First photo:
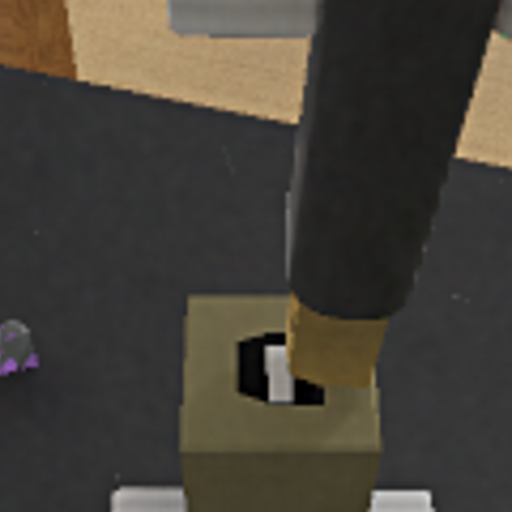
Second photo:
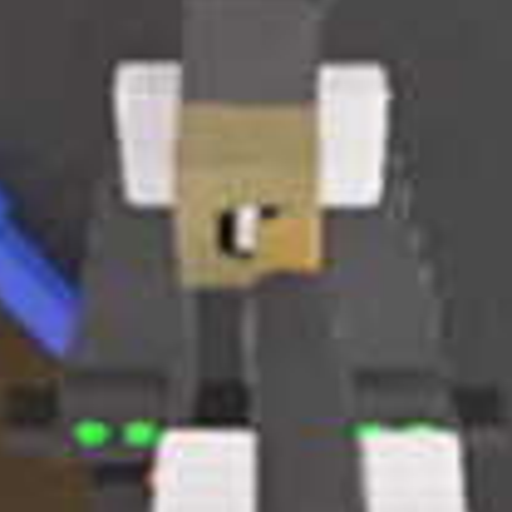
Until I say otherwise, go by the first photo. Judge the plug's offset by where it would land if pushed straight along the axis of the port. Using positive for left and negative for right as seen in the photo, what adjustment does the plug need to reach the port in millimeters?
+4.1 mm
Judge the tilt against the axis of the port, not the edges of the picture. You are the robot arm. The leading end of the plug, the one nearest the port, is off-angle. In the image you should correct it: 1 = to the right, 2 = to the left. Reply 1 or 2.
1
